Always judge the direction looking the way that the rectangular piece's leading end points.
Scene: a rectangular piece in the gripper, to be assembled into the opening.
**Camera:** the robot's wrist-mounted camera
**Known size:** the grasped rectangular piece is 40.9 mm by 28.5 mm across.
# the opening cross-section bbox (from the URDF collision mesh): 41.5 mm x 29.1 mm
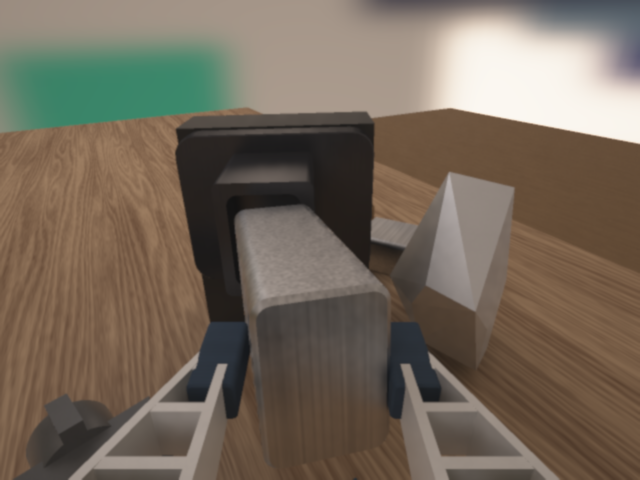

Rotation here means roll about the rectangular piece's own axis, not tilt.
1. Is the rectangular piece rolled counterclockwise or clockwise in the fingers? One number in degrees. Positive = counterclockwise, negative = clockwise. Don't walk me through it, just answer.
3
